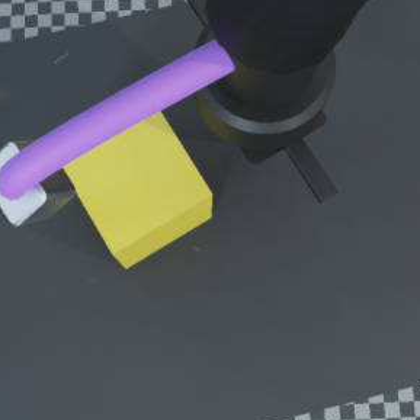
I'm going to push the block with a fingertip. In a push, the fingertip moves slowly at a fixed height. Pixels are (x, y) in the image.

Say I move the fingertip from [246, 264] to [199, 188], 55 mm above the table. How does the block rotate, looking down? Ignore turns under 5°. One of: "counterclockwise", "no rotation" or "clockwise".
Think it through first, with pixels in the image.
In the image, it goes mostly up.
The center of mass is at [139, 190]. Projected to the push's height, it's at [136, 181].
The push's line passes right of the center of mass.
Pushing up, right of the center of mass, turns it counterclockwise.
Answer: counterclockwise
